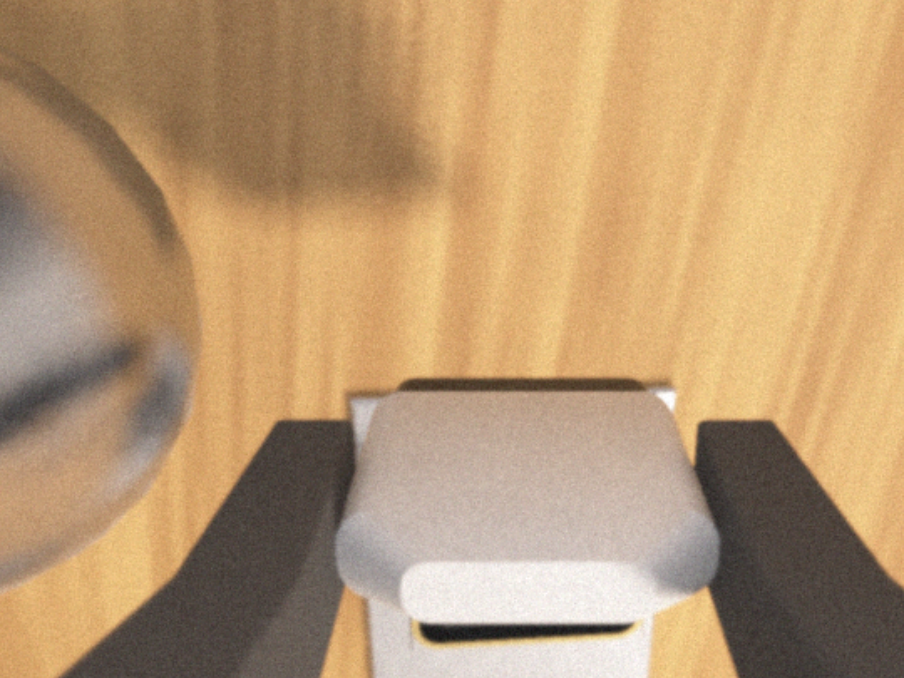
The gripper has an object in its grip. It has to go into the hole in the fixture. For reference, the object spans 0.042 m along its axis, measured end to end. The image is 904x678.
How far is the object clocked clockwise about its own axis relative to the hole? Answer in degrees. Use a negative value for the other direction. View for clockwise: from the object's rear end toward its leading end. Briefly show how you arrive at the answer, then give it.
Across its leading end, its midline runs from (395, 400) to (647, 400)
Matched to the hole, that would run from (395, 400) to (647, 400)
So it's rolled about 0°
Answer: 0
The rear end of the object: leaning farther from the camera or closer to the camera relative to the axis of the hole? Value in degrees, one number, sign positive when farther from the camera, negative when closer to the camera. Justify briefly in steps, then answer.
If it were straight, the object would be seen about 30° from end-on
It's seen about 24° from end-on
Its rear end leans 30 - 24 = 6° closer to the camera, so its leading end points farther from the camera
Answer: -6
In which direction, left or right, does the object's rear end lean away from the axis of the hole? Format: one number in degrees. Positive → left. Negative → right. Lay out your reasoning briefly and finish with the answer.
Leading end at (521, 400)
30 mm back along its center line: (526, 524)
If it were straight, that would be at (549, 548)
The difference has a component of 19.6 px left
At about 10.01 px/mm, that's 19.6 / 10.01 = 2.0 mm
Its rear end leans asin(2.0 / 30) = 4° that way, so its leading end points right
Answer: 4
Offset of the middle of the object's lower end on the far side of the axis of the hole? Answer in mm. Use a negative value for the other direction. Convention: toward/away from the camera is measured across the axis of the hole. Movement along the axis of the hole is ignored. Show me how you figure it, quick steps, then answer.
Leading end at (521, 400), hole at (528, 621)
Gap along the axis ≈ 4.3 mm
Pushed straight in, it lands at (518, 384)
Its miss has a component of 234.5 px closer to the camera
Scale that way ≈ 5.74 px/mm
Offset = 234.5 / 5.74 = 40.9 mm
Answer: -40.9
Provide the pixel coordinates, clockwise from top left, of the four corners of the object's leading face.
(394, 376), (649, 376), (646, 423), (396, 423)
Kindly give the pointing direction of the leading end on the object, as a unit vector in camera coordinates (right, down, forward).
[0.00, -0.37, 0.93]
